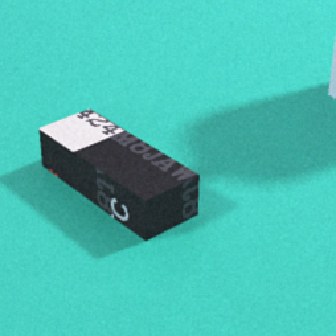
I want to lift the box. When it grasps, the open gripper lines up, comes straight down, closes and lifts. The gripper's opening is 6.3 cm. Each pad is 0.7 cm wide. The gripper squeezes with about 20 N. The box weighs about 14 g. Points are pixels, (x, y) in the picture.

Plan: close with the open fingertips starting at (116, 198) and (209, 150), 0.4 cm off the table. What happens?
A finger hits the box on the way in.
